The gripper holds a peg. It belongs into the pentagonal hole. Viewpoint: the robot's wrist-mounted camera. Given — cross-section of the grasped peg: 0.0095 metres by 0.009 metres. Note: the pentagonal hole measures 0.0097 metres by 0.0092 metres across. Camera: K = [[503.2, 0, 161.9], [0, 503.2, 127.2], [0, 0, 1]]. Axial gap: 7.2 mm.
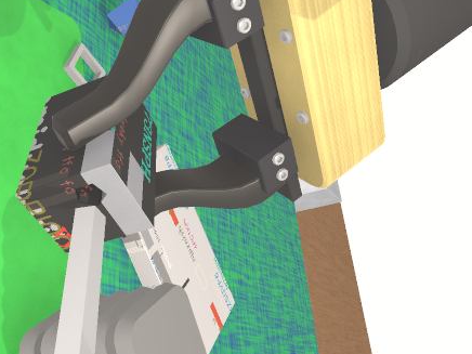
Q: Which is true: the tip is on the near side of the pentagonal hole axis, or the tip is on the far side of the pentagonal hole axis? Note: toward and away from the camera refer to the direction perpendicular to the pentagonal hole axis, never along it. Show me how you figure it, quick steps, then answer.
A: Tip at (88, 216), pentagonal hole at (90, 195)
Gap along the axis ≈ 7.2 mm
Pushed straight in, it lands at (91, 198)
Its miss has a component of 3.0 px to the far side
Scale that way ≈ 2.28 px/mm
Offset = 3.0 / 2.28 = 1.3 mm
Final answer: Far side

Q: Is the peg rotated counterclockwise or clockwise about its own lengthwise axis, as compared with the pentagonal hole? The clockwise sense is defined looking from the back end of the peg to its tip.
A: Clockwise

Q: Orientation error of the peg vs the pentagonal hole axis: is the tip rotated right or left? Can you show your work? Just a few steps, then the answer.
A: Tip at (88, 216)
30 mm back along its center line: (78, 307)
If it were straight, that would be at (73, 307)
The difference has a component of 4.3 px right
At about 4.06 px/mm, that's 4.3 / 4.06 = 1.1 mm
Its back end leans asin(1.1 / 30) = 2° that way, so its tip points left
Final answer: Left

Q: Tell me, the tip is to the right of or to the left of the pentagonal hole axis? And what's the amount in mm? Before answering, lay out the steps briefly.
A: Tip at (88, 216), pentagonal hole at (90, 195)
Gap along the axis ≈ 7.2 mm
Pushed straight in, it lands at (91, 198)
Its miss has a component of 2.0 px right
Scale that way ≈ 3.3 px/mm
Offset = 2.0 / 3.3 = 0.6 mm
Final answer: 0.6 mm right

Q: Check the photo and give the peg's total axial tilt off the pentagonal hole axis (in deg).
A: 2
